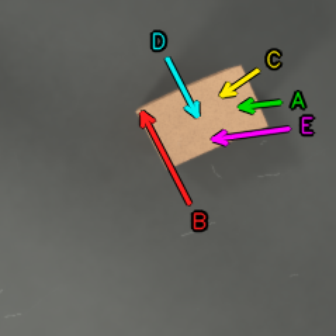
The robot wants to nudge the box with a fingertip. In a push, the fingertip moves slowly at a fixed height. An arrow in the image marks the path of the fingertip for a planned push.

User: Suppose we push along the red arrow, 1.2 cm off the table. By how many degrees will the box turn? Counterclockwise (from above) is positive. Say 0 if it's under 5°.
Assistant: -47
